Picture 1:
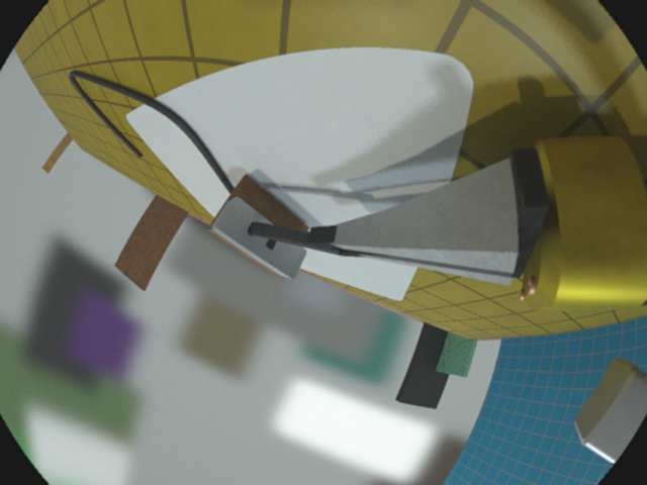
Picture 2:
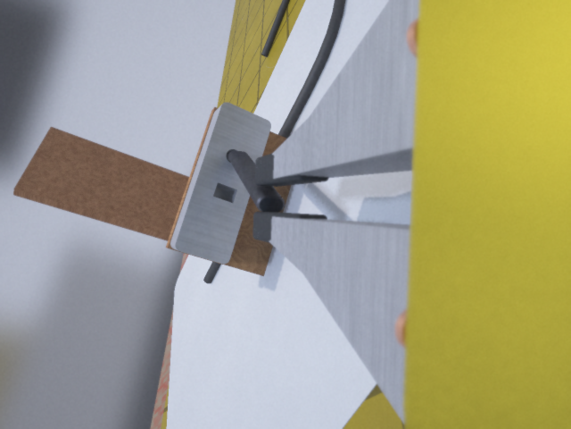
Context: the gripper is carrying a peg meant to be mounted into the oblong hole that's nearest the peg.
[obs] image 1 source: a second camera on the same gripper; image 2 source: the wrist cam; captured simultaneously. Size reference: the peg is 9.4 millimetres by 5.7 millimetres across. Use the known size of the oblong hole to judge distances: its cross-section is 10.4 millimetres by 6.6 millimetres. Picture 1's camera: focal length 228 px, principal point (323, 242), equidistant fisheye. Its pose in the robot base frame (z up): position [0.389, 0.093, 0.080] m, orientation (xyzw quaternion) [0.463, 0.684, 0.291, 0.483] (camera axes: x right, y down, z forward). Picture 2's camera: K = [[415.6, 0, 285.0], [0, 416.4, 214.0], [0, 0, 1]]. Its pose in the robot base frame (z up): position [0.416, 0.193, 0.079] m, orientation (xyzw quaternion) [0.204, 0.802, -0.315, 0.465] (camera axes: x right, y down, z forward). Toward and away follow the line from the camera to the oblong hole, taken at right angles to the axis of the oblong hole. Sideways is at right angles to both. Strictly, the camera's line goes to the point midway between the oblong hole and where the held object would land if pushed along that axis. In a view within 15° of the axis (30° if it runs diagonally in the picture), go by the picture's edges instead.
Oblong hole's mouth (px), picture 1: (253, 228)
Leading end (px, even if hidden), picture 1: (254, 228)
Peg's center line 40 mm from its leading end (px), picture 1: (302, 238)
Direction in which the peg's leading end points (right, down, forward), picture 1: [-0.87, -0.18, 0.46]
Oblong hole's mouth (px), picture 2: (236, 157)
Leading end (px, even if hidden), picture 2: (238, 156)
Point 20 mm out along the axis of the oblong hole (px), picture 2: (250, 151)
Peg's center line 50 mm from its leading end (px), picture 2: (261, 190)
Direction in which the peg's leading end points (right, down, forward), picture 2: [-0.27, -0.36, 0.89]
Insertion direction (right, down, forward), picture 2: [-0.39, 0.02, 0.92]
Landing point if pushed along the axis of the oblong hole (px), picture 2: (236, 157)
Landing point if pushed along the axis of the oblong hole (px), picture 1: (253, 228)
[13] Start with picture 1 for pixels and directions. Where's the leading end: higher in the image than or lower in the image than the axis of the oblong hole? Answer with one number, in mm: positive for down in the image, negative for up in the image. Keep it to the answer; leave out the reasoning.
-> -0.1
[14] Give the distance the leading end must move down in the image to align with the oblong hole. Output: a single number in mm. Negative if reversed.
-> 0.1
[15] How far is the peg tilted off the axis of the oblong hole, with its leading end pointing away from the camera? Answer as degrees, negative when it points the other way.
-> -18
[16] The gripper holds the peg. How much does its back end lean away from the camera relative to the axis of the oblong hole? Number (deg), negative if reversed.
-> 18
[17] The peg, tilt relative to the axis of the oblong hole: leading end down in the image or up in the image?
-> Up
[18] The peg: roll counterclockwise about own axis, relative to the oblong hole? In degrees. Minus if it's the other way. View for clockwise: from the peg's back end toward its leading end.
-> 17
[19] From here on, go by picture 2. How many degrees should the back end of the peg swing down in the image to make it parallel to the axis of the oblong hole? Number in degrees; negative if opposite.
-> -16
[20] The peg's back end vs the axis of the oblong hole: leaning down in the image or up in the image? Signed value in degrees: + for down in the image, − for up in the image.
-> 16
